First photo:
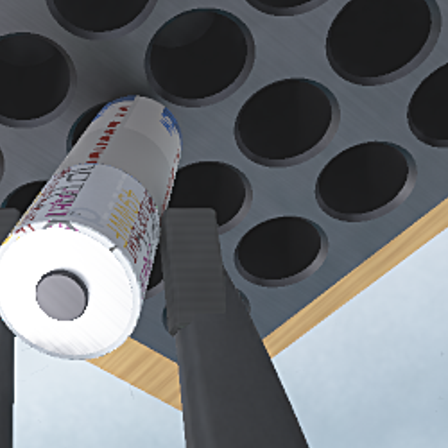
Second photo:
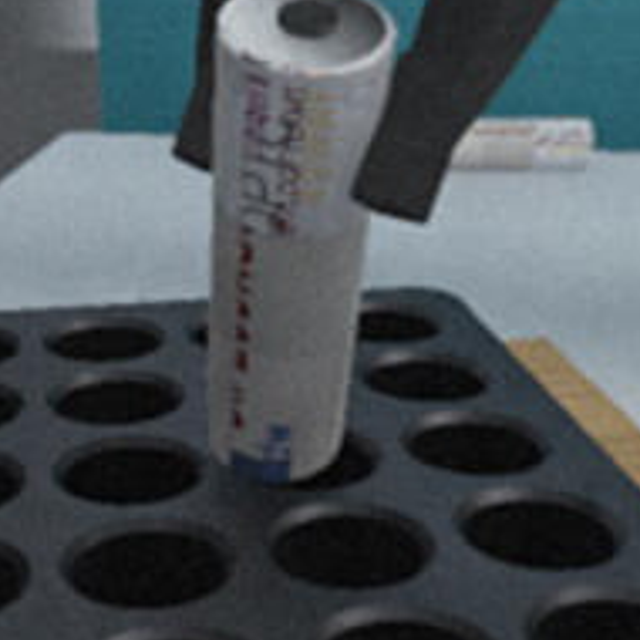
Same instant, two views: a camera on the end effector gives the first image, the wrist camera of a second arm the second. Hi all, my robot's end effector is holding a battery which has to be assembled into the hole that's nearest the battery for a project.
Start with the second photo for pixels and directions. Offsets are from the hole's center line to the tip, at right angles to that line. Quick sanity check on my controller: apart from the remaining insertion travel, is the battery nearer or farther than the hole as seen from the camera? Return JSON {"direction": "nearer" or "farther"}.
{"direction": "nearer"}
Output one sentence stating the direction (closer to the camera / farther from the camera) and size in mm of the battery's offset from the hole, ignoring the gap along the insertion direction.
The battery is 1 mm closer to the camera.
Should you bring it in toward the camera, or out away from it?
Out away from it
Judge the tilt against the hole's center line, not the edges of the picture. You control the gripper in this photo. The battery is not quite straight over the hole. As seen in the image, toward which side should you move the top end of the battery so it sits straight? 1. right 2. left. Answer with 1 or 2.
2
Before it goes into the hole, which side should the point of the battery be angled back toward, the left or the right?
It should be angled back toward the right.
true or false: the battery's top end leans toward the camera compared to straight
true
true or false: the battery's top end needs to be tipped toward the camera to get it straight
false
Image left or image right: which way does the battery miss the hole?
Image left
